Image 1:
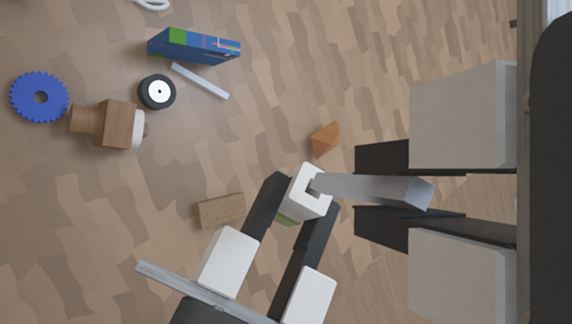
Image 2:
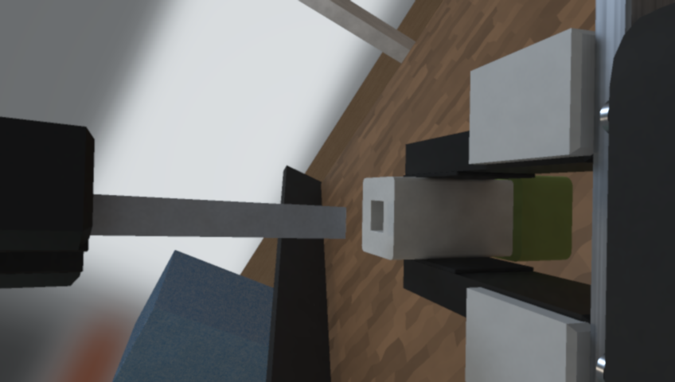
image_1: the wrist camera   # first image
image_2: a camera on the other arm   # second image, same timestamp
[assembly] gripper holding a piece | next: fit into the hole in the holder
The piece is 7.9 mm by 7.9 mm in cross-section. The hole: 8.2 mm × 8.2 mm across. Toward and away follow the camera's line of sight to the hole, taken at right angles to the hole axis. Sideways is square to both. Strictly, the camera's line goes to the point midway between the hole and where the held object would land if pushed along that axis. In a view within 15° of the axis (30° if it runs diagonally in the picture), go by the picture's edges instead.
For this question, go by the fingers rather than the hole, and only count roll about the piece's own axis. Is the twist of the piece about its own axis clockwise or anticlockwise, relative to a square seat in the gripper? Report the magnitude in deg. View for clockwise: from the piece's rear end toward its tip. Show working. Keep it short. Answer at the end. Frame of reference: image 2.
Across its tip, its midline runs from (337, 238) to (338, 207)
Square in the fingers, that would run from (341, 236) to (335, 208)
So it's rolled about 25° clockwise
Final answer: 25° clockwise
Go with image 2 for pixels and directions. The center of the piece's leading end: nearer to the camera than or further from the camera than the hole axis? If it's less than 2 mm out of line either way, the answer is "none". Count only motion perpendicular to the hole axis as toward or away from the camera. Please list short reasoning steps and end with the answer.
Image 2: tip at (338, 222), hole at (377, 216)
Image 1: tip at (320, 183), hole at (314, 188)
Let g be the gap along the axis, d the offset away from image 2's camera, and s the offset downward in image 2
s ≈ 1.7 mm
In image 2 it looks 10.0 mm out along the axis: 0.92 g + 0.4 d = 10.0
In image 1 it looks -1.2 mm across the axis (down is positive): -0.69 d - 0.72 s = -1.2
Solving: g = 10.9 mm, d = 0.0 mm
Final answer: none
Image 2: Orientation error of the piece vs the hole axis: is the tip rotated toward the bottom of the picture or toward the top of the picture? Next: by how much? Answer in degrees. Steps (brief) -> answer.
Tip at (338, 222)
50 mm back along its center line: (129, 216)
If it were straight, that would be at (127, 223)
The difference has a component of 7.5 px toward the top of the picture
At about 4.67 px/mm, that's 7.5 / 4.67 = 1.6 mm
Its rear end leans asin(1.6 / 50) = 2° that way, so its tip points toward the bottom of the picture
Final answer: 2° down
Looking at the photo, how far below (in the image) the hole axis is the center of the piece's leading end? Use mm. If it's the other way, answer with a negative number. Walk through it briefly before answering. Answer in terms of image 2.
Tip at (338, 222), hole at (377, 216)
Gap along the axis ≈ 10.9 mm
Pushed straight in, it lands at (377, 222)
Its miss has a component of 6.3 px toward the bottom of the picture
Scale that way ≈ 3.77 px/mm
Offset = 6.3 / 3.77 = 1.7 mm
Final answer: +1.7
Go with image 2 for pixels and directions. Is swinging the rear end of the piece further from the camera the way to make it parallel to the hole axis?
Yes
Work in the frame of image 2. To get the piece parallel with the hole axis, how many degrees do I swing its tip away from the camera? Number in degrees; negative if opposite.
-12
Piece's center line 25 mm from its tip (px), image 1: (341, 185)
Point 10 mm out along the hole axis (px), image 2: (341, 216)
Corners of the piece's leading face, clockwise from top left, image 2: (330, 207), (346, 207), (345, 238), (329, 237)
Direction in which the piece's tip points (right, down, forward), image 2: [0.85, 0.06, 0.52]
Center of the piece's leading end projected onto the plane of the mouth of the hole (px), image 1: (311, 187)
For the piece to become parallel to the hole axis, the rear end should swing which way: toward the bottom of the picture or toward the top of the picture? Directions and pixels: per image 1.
Up
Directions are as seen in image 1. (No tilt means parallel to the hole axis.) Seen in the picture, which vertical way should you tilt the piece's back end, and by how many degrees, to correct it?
Up, 10°
